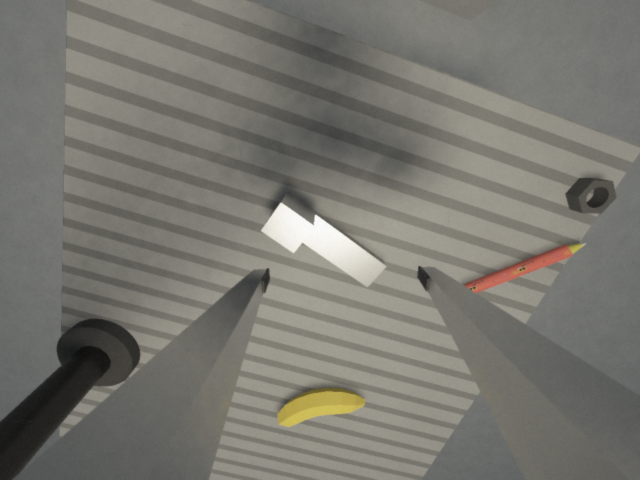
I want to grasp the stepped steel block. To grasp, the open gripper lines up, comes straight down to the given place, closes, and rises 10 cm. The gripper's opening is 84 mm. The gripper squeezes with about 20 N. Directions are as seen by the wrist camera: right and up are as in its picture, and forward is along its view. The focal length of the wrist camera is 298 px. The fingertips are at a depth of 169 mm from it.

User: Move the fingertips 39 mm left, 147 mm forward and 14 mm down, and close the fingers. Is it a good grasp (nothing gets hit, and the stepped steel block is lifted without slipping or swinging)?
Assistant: No

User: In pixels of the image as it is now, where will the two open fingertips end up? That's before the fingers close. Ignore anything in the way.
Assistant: [256, 271] and [334, 270]

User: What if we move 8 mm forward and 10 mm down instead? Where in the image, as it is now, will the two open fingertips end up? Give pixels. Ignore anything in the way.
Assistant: [271, 288] and [413, 286]

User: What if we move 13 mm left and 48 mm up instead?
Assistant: [247, 188] and [394, 186]

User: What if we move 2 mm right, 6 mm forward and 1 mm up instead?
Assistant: [274, 271] and [417, 269]

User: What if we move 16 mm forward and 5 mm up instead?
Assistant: [274, 263] and [409, 261]

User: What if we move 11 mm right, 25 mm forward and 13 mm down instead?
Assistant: [292, 288] and [421, 286]

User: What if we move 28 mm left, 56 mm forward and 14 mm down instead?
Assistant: [245, 284] and [356, 282]

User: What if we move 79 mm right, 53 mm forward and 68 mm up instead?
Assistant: [386, 175] and [499, 172]
